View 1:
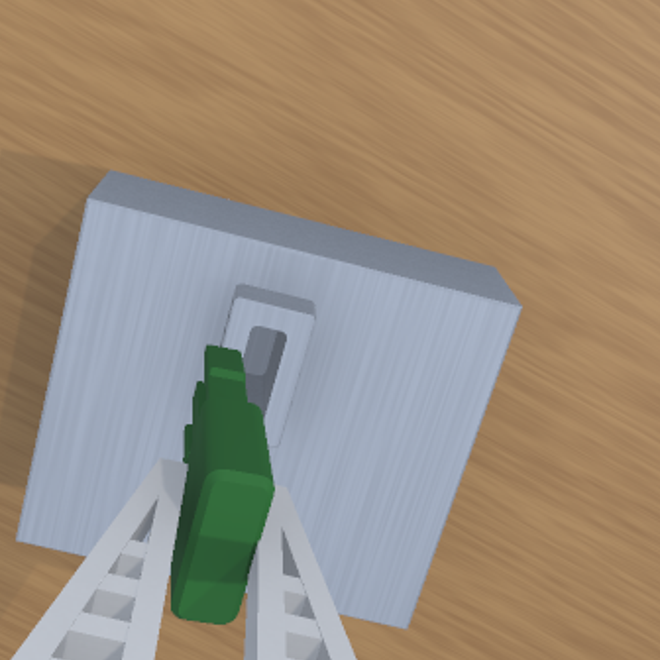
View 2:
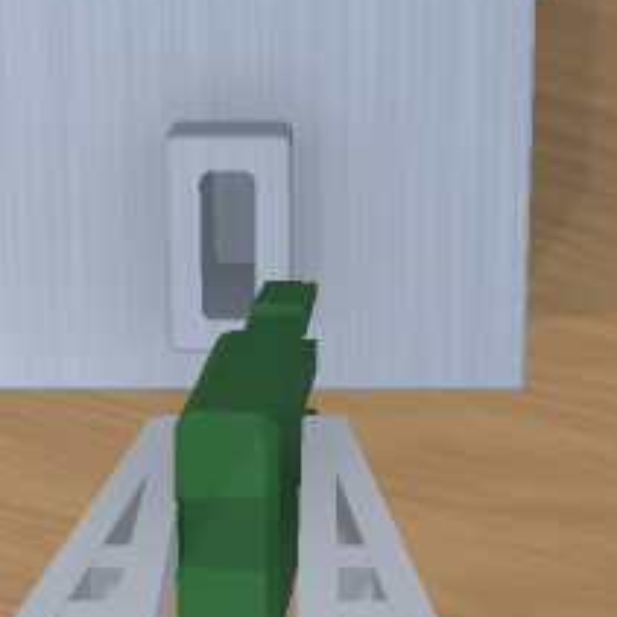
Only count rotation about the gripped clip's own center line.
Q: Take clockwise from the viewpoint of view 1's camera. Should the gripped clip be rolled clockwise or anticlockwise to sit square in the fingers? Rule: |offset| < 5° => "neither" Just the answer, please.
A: neither
